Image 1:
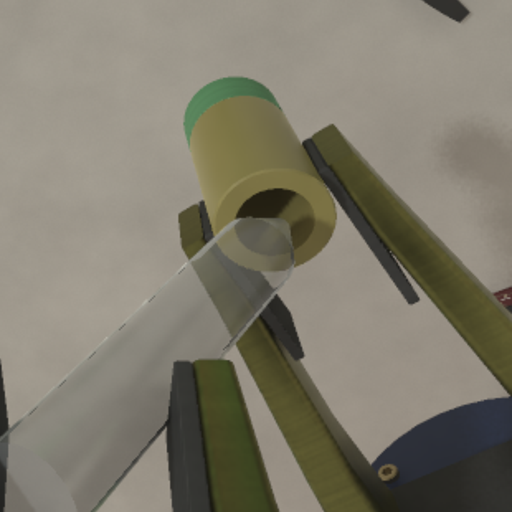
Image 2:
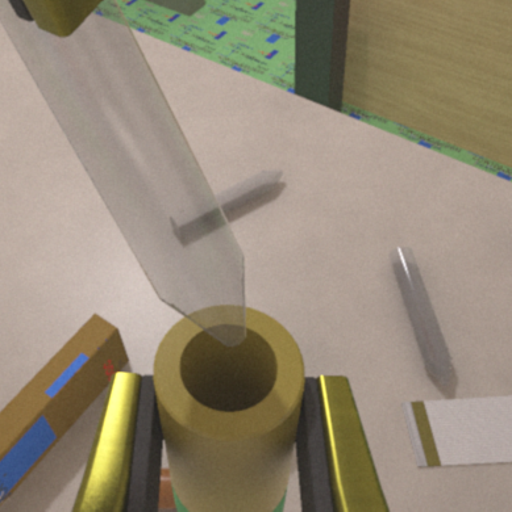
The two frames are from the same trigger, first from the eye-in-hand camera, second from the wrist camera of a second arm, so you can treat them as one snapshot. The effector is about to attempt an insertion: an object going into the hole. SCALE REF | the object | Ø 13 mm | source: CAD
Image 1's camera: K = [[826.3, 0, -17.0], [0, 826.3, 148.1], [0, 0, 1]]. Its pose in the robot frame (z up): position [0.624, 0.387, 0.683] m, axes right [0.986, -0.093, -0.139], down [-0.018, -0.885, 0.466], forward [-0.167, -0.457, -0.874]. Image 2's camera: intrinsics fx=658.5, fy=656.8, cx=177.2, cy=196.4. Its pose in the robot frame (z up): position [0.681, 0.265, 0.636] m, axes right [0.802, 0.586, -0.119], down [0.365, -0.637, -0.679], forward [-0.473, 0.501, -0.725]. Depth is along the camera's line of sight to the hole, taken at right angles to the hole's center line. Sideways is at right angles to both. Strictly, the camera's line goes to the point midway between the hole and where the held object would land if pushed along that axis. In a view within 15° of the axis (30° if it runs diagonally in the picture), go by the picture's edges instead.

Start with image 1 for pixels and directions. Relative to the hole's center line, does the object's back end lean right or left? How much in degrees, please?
left, 28°
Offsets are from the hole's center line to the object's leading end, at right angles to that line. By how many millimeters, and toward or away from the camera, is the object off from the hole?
1.8 mm toward the camera.
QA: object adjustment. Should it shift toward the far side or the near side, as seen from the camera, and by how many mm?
Far side, 1.8 mm
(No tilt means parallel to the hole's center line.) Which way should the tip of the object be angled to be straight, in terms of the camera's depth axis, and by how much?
Toward the camera, 17°
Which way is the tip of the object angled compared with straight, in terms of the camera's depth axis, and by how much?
Away from the camera, 17°
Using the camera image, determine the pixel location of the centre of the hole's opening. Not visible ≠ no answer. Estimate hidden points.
(274, 222)
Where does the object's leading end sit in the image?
(280, 226)
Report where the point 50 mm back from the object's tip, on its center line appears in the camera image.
(144, 371)
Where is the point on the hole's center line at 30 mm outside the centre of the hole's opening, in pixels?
(316, 323)
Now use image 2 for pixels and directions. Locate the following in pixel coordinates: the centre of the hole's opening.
(228, 365)
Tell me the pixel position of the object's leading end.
(235, 338)
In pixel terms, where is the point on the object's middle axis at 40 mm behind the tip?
(99, 86)
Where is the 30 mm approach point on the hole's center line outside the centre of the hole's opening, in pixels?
(227, 229)
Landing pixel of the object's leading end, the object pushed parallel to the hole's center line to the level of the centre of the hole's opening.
(235, 356)
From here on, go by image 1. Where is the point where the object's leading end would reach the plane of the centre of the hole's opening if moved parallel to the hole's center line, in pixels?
(274, 213)
